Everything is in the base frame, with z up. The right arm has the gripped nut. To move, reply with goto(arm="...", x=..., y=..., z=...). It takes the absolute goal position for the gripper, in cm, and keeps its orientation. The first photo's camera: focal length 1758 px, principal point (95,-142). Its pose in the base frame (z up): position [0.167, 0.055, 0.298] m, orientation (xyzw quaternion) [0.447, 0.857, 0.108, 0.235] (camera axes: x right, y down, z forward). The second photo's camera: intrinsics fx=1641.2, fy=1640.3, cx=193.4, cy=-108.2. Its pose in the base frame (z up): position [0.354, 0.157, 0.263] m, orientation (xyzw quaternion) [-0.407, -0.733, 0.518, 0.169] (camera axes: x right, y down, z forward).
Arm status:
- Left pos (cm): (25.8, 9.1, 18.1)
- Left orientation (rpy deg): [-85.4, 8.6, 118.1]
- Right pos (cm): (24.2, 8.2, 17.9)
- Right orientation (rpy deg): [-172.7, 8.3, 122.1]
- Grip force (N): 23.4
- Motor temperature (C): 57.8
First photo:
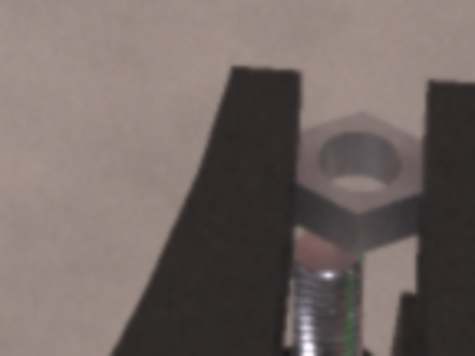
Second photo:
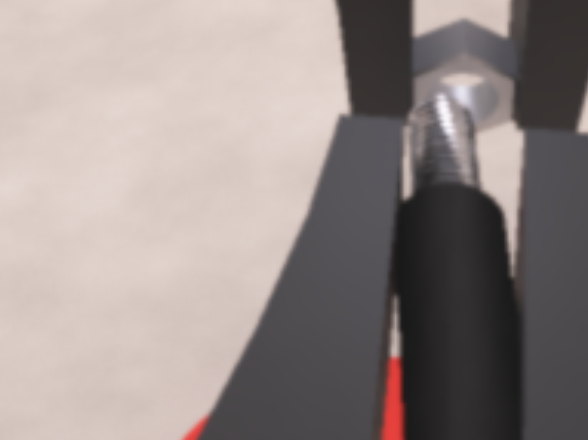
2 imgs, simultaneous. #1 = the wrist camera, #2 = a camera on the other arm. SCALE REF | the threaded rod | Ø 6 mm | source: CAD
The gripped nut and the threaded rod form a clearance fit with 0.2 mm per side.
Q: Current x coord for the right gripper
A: 24.2 cm

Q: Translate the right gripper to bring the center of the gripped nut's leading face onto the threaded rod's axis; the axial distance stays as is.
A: goto(arm="right", x=24.3, y=8.0, z=18.0)

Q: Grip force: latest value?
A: 23.4 N
